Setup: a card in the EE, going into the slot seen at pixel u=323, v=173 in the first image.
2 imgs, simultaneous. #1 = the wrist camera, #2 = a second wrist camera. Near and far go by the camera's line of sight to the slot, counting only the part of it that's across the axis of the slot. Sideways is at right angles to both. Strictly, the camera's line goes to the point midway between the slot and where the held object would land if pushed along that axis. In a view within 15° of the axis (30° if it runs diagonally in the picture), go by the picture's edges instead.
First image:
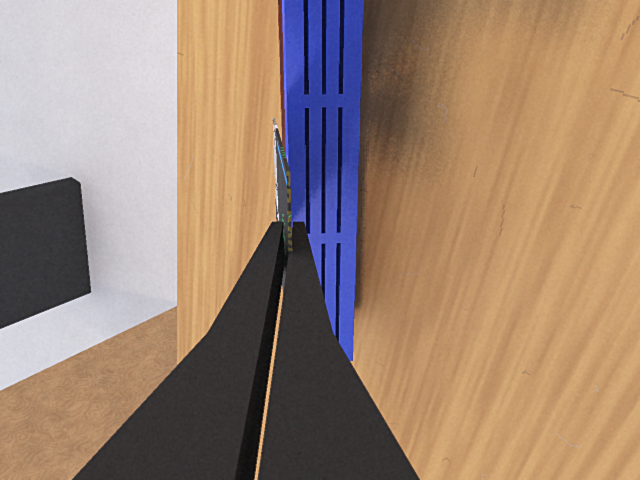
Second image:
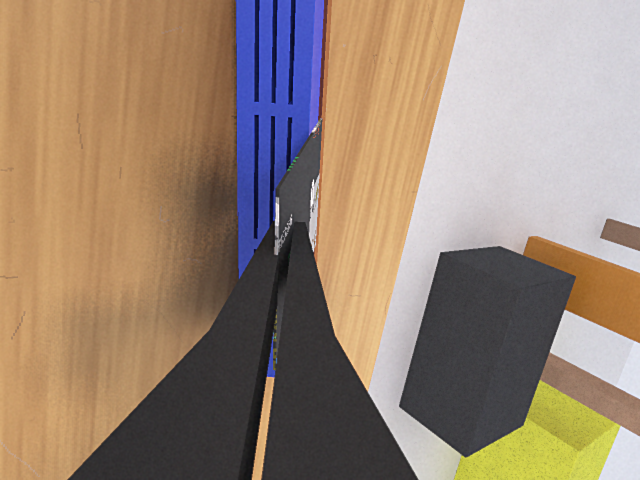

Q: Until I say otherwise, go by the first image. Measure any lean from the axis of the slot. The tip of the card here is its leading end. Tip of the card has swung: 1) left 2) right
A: 1
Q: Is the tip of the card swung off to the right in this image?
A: No.
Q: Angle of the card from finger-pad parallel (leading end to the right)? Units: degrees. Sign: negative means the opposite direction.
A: -7.1
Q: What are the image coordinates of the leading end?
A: [276, 184]
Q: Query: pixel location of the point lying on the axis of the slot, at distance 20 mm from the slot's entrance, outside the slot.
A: [328, 187]
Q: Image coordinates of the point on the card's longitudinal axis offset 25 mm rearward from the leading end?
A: [279, 203]
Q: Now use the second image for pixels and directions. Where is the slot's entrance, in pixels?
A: [271, 181]
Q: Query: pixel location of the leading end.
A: [317, 184]
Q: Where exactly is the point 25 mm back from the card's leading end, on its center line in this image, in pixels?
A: [309, 205]
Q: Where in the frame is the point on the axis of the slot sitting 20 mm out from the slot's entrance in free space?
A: [263, 195]
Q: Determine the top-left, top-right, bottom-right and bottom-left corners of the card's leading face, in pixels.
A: [320, 121], [322, 122], [316, 241], [313, 241]
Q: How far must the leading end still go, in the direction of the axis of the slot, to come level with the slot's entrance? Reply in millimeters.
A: 7 mm
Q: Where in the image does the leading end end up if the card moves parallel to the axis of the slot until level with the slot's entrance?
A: [319, 179]
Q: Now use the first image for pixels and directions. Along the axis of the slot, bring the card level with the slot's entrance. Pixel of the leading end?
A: [275, 179]
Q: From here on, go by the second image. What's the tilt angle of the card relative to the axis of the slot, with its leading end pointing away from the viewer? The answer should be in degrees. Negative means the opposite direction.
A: -2.1
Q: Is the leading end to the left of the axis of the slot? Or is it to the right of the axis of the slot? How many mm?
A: 18 mm right
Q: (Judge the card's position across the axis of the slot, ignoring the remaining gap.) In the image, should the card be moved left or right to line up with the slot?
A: Left
